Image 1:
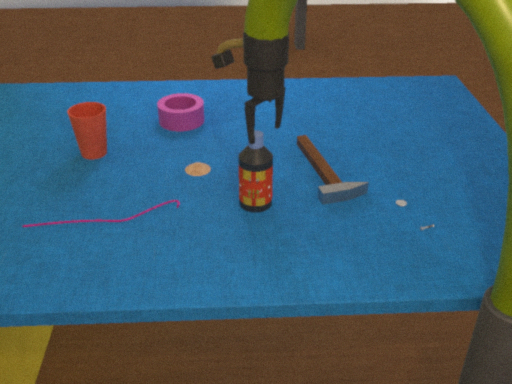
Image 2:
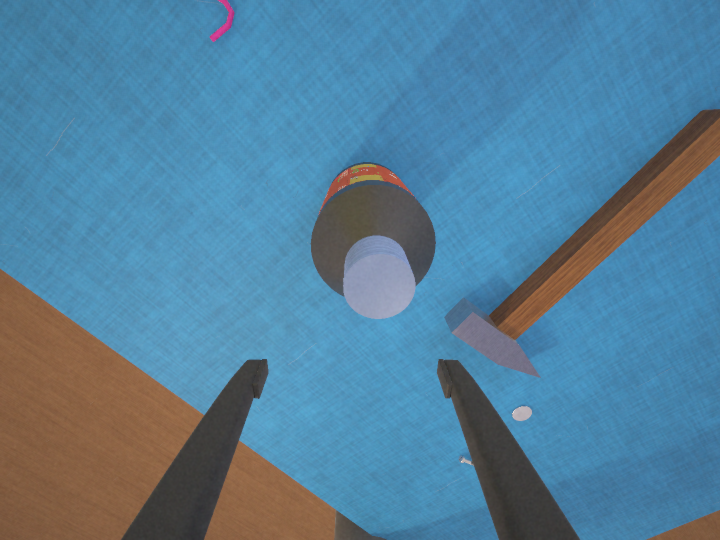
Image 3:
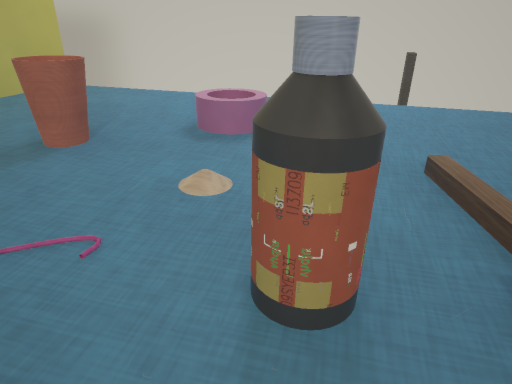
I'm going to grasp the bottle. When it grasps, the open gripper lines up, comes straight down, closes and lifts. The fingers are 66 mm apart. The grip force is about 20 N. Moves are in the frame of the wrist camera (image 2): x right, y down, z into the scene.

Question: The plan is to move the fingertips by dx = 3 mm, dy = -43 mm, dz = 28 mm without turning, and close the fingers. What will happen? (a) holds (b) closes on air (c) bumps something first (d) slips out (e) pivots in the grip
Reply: a
